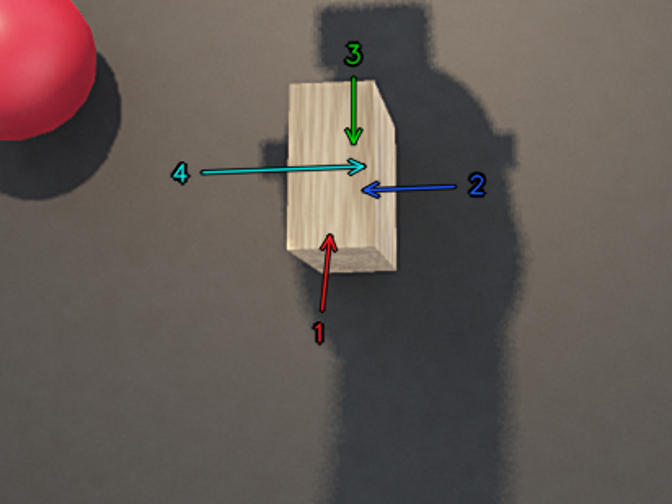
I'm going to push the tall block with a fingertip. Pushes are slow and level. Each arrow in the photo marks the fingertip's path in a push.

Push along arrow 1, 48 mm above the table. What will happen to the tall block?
It slides along with almost no turn.
